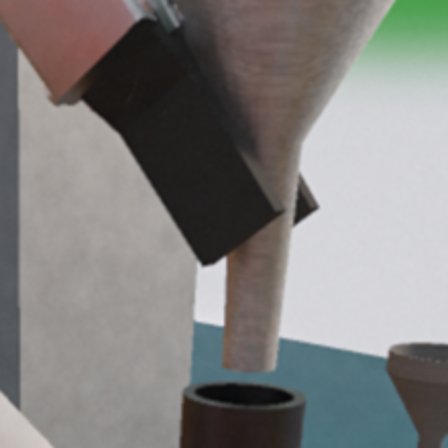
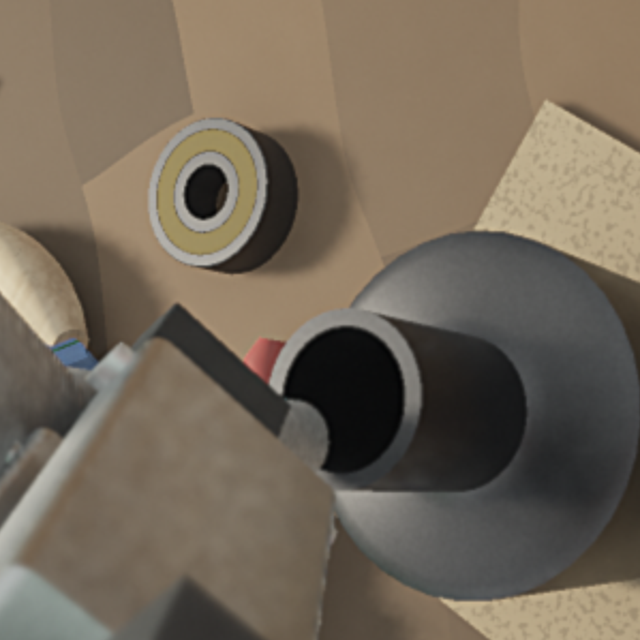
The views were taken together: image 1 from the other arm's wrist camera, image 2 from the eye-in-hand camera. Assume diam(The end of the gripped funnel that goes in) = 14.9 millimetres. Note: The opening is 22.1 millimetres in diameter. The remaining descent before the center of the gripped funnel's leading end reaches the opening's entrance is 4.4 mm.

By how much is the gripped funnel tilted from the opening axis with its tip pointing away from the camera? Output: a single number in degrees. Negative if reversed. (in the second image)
0
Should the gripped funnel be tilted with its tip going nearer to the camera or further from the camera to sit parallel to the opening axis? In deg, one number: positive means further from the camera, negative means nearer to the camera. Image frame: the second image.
0
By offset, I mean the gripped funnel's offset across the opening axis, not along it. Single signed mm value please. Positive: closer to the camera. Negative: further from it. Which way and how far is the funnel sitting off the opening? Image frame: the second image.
-4.6
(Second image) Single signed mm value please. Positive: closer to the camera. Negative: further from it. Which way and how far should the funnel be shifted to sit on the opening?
4.6
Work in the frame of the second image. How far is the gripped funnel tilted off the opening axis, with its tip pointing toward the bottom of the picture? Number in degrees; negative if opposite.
-1
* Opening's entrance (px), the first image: (244, 394)
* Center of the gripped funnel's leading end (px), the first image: (248, 367)
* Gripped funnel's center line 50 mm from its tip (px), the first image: (267, 125)
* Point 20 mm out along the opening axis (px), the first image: (252, 301)
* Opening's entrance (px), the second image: (342, 399)
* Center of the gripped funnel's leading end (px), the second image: (294, 441)
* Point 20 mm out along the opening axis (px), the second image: (254, 388)
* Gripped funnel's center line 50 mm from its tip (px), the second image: (18, 428)
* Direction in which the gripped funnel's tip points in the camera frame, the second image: [0.40, 0.05, 0.91]
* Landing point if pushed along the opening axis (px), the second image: (312, 443)
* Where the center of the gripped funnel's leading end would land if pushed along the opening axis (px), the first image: (246, 386)
